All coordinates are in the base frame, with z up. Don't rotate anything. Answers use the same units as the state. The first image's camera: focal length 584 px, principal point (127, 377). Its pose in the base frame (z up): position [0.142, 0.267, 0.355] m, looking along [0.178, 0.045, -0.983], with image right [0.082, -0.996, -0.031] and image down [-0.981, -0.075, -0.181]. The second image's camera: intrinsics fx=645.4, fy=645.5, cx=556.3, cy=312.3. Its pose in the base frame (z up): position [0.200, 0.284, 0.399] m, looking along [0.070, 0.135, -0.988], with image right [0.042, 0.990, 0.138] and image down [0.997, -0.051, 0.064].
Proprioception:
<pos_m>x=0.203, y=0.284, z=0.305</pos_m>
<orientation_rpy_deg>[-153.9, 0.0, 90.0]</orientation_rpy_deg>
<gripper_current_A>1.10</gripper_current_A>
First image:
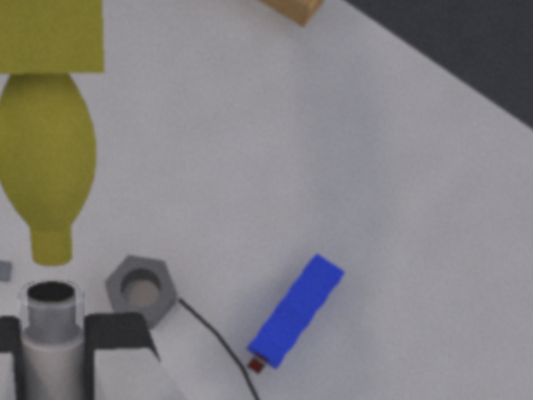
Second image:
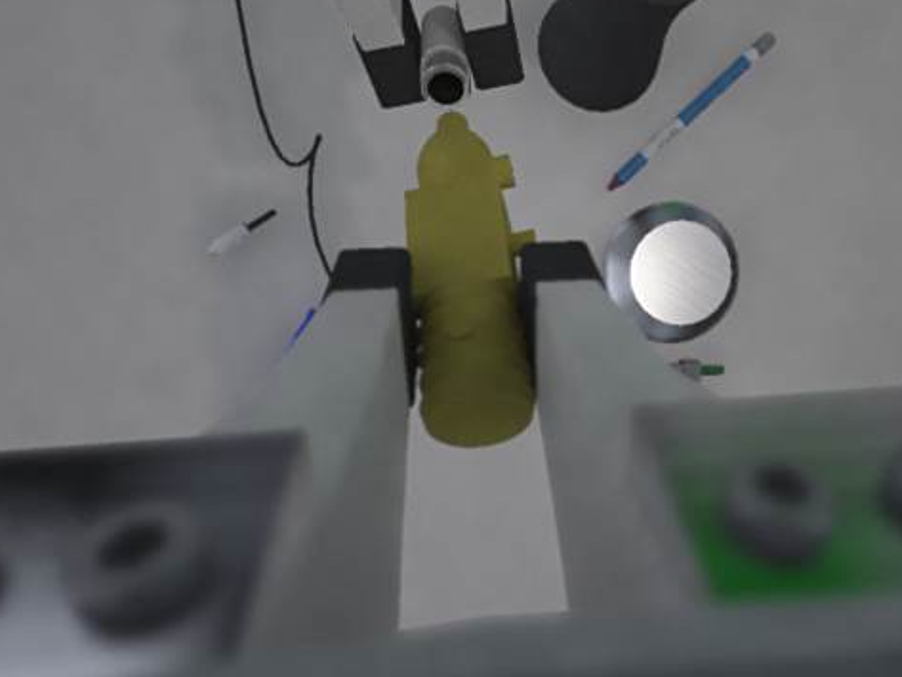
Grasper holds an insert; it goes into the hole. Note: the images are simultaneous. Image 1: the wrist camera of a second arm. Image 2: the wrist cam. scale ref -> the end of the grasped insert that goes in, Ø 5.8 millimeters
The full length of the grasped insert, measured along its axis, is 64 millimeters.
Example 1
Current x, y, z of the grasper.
x=0.203, y=0.284, z=0.305
